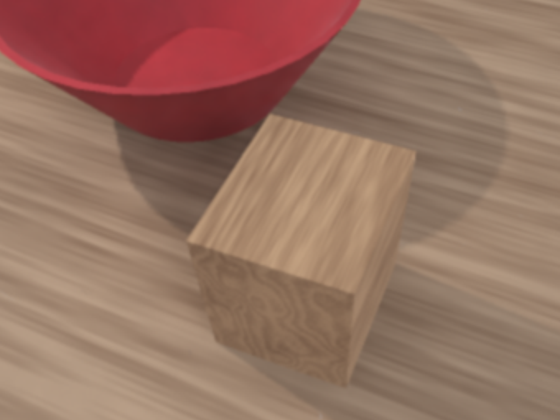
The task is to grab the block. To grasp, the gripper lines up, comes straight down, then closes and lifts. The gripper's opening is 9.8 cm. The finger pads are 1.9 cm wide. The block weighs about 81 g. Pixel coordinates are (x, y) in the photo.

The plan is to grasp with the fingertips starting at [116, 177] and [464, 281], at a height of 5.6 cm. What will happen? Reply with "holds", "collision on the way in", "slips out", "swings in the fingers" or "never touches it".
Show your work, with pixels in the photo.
Way in: clear.
Between the pads: nothing. They close 0.3 cm short of it.
Answer: never touches it
